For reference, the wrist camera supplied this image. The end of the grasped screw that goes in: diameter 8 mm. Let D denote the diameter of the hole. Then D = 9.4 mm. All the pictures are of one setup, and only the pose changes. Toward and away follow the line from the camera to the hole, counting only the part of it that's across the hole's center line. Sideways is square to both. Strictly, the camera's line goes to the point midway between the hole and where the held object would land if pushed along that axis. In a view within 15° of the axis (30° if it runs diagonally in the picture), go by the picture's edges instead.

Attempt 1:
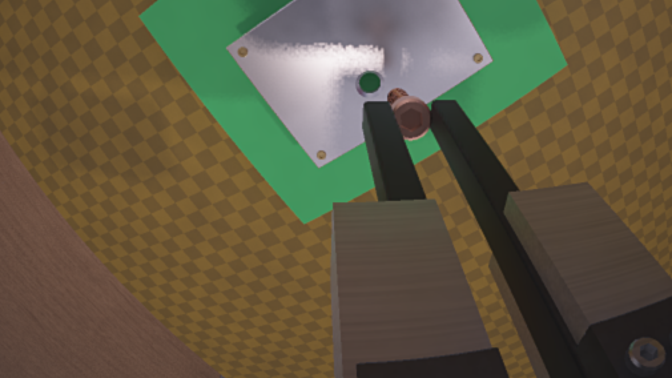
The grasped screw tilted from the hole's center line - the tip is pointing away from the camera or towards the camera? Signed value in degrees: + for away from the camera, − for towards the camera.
12.4

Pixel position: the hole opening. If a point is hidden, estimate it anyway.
(370, 84)

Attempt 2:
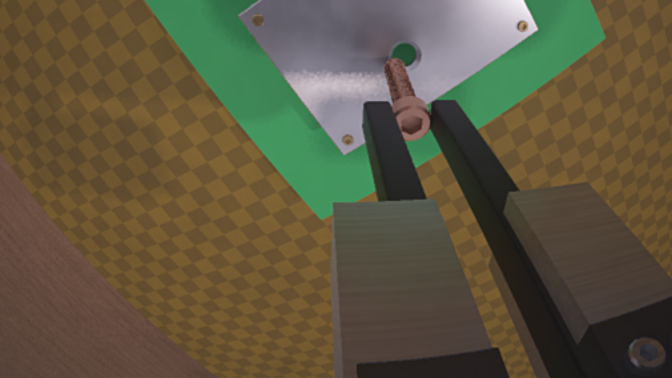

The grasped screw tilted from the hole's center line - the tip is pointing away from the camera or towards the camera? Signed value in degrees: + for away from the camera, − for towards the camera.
-5.5

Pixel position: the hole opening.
(405, 56)

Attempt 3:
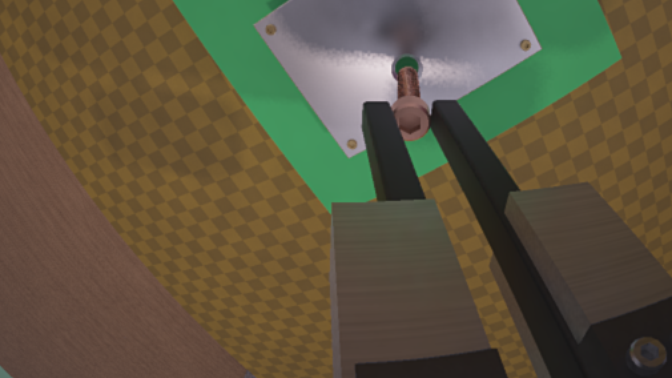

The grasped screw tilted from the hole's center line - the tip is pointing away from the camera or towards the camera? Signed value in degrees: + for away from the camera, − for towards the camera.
0.1

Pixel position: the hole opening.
(407, 69)

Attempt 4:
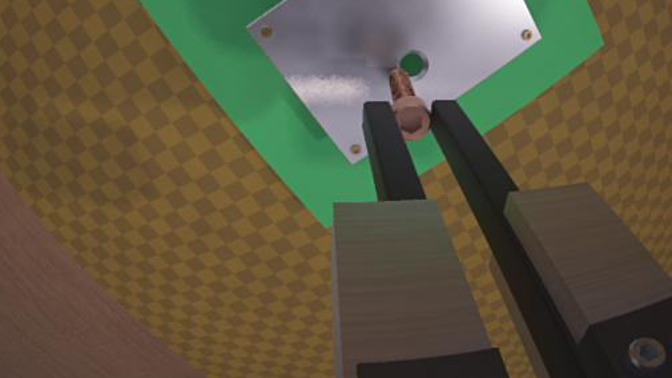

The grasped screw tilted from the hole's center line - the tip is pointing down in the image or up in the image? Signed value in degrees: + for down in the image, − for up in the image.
0.3

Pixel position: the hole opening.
(412, 66)

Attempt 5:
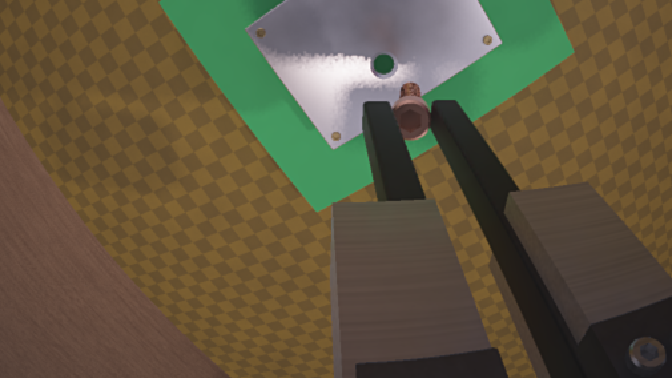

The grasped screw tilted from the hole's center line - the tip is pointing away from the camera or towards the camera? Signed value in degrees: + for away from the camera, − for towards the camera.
8.4

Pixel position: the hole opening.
(383, 65)

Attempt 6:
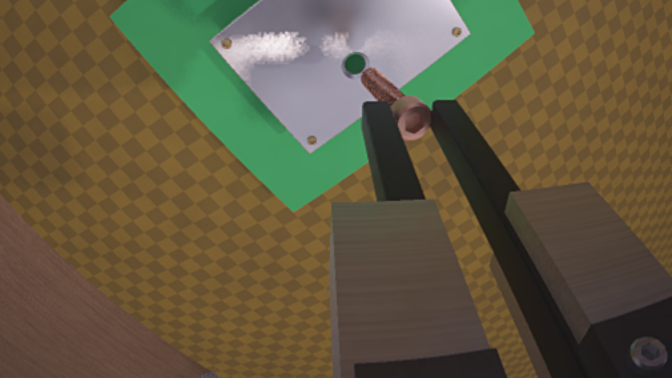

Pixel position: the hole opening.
(355, 65)

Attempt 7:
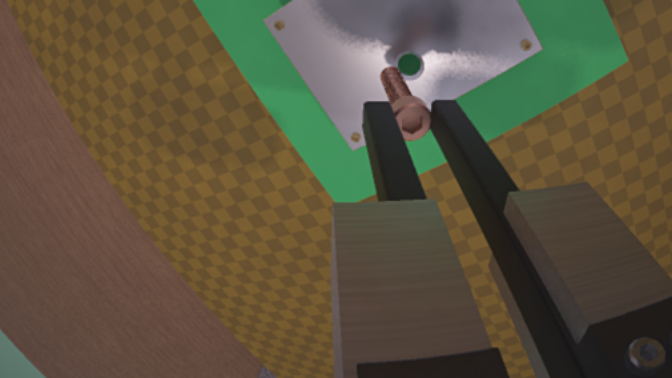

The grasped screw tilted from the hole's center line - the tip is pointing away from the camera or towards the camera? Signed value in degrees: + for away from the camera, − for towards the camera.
2.4

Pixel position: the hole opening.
(409, 66)

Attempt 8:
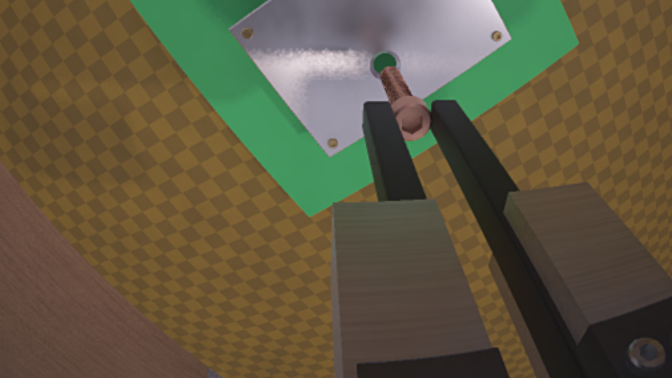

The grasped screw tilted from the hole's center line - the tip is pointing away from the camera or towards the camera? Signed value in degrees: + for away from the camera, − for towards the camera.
0.0

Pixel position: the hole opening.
(385, 65)
